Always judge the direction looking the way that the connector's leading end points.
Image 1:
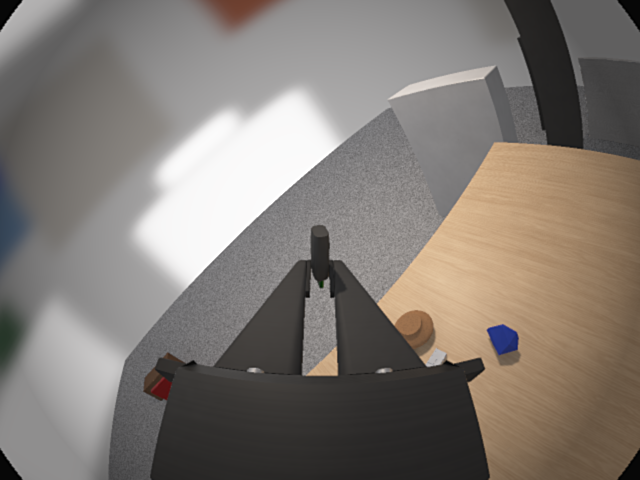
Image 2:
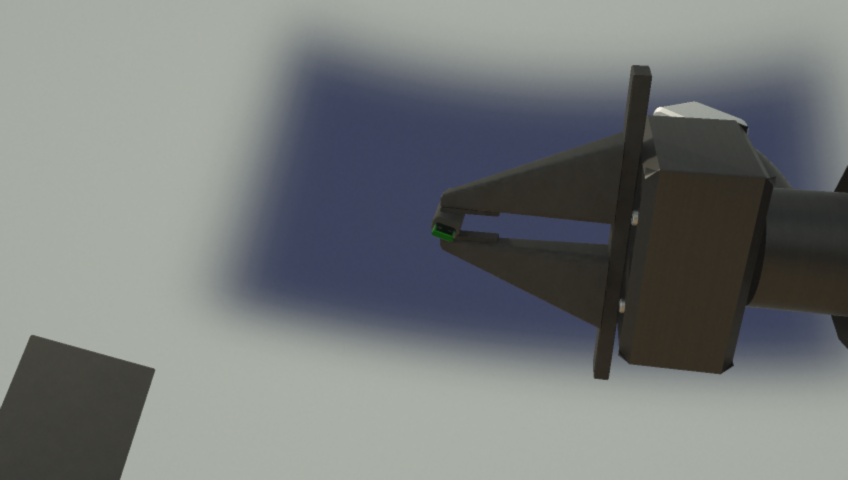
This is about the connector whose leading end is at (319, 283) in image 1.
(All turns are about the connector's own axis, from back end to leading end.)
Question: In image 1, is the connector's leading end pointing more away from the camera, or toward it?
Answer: away
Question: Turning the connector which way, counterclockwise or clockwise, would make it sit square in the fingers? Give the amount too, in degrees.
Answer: 16 deg clockwise
